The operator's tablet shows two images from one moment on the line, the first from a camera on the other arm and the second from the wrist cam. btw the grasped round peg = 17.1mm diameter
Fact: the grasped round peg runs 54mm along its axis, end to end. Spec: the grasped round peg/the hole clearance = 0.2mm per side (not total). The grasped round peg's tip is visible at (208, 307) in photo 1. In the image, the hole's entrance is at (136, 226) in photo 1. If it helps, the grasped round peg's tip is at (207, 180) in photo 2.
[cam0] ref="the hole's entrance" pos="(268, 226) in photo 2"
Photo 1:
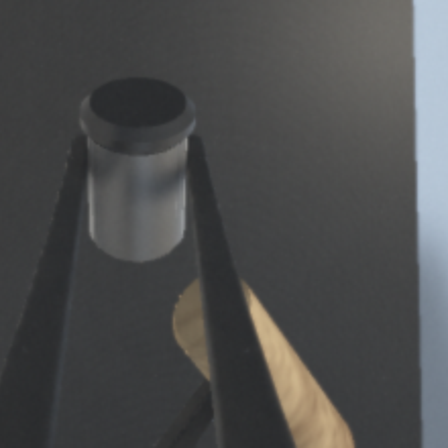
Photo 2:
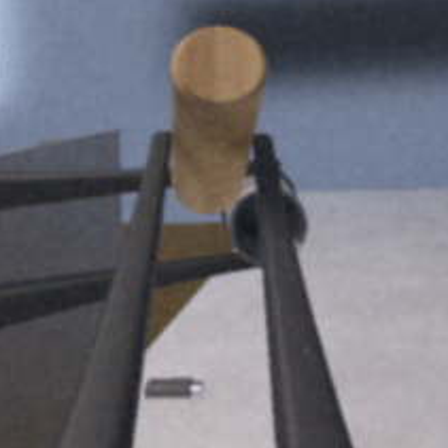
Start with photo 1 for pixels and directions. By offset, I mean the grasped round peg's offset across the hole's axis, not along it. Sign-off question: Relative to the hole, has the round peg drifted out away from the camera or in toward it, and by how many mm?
In toward the camera, 12.7 mm

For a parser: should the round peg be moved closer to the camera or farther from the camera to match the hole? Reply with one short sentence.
It should be moved farther from the camera.

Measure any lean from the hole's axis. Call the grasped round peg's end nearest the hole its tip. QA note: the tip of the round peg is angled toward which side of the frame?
Left

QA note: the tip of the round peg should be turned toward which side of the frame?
Right

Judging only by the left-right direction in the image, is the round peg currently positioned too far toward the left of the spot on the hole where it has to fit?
No

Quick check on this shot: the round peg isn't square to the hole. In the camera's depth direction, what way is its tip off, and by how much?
Toward the camera, 8.5°
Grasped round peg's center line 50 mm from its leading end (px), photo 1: (311, 441)
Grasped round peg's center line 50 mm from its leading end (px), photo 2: (218, 75)
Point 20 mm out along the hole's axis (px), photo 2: (277, 248)
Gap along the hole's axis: 7.3 mm
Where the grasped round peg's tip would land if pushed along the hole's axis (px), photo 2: (207, 175)
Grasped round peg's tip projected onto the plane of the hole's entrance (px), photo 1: (210, 278)

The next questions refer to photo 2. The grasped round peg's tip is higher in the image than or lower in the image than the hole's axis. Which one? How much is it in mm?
Higher, 12.5 mm

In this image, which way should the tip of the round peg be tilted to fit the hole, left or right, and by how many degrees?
Right, 1.7 degrees

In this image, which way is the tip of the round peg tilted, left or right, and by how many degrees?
Left, 1.7 degrees
